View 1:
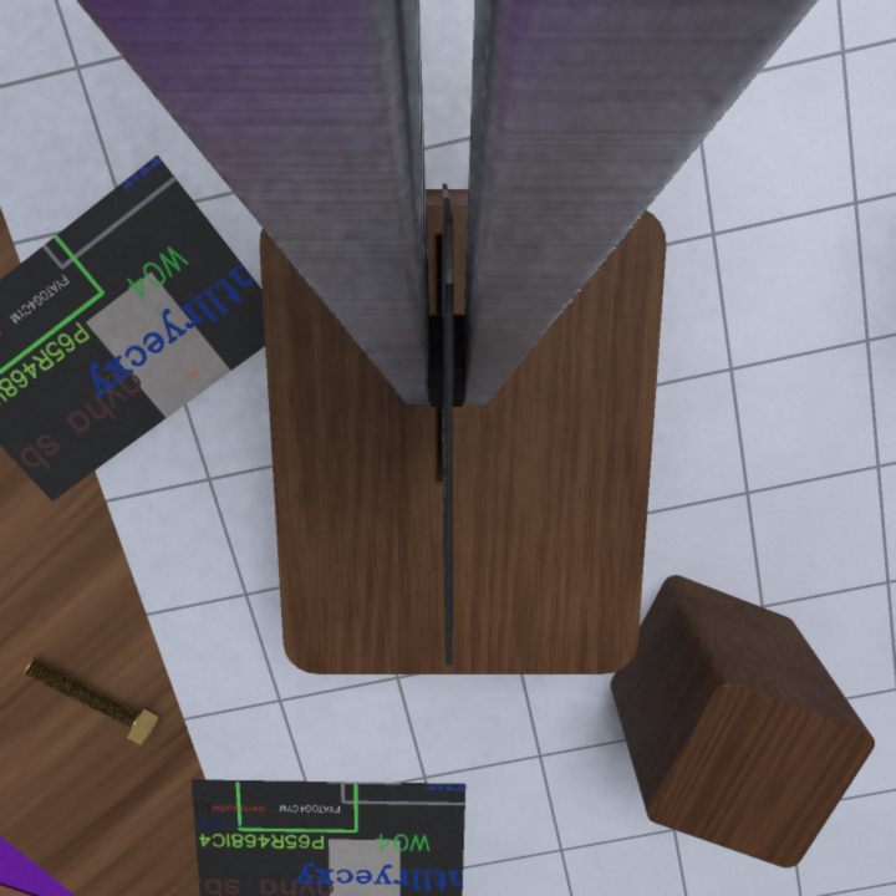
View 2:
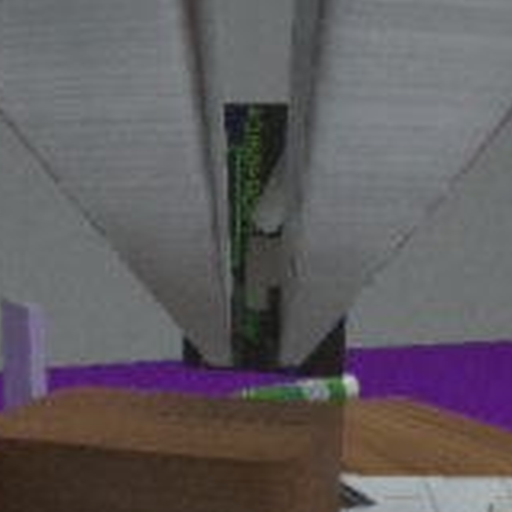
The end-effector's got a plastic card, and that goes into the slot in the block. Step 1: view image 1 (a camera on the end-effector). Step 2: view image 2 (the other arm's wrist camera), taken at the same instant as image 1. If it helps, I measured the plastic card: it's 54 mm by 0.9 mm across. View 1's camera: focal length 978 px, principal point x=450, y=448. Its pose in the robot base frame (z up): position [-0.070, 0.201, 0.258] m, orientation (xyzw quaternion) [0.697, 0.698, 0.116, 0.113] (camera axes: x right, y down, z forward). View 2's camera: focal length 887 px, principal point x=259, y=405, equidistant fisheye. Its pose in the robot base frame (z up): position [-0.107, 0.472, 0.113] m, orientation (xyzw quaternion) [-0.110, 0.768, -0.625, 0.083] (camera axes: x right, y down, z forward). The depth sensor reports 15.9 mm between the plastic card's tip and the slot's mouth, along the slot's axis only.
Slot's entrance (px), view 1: x=442, y=364
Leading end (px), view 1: x=444, y=323
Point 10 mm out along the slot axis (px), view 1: x=442, y=376
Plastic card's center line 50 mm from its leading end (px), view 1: x=446, y=384
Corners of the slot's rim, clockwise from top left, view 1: x=436, y=235, x=448, y=235, x=447, y=483, x=436, y=483
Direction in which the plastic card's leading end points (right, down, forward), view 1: [-0.01, -0.31, 0.95]
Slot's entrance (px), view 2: x=225, y=418
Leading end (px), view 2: x=261, y=373
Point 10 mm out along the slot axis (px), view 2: x=225, y=388
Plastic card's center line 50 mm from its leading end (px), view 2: x=265, y=216
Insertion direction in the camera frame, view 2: [-0.01, 0.98, 0.20]
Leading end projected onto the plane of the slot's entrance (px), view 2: x=261, y=421
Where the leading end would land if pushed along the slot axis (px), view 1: x=444, y=308

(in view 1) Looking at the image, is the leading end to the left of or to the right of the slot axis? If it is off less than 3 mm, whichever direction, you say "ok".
ok

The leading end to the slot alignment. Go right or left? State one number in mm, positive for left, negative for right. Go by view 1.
+1

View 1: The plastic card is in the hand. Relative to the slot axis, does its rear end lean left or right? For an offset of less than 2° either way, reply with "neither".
neither

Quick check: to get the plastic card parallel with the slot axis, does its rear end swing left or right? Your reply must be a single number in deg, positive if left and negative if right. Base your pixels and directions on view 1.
0

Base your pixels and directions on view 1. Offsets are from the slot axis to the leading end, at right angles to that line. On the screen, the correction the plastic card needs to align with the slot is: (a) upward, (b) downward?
(b) downward

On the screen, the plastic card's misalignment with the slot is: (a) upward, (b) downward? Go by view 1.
(a) upward

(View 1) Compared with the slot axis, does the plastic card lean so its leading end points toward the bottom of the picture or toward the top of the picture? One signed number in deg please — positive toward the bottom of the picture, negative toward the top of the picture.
+1

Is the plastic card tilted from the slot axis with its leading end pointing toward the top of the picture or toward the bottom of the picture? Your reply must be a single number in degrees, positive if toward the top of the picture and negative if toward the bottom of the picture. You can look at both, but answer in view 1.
-1
